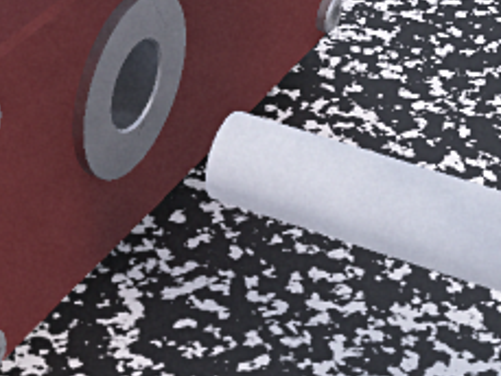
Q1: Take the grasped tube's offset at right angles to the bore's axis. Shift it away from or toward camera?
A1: Away

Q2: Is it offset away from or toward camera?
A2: Toward

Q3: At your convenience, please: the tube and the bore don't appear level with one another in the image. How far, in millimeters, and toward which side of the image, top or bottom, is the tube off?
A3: Toward the bottom, 4.2 mm

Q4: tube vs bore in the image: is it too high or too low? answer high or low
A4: low
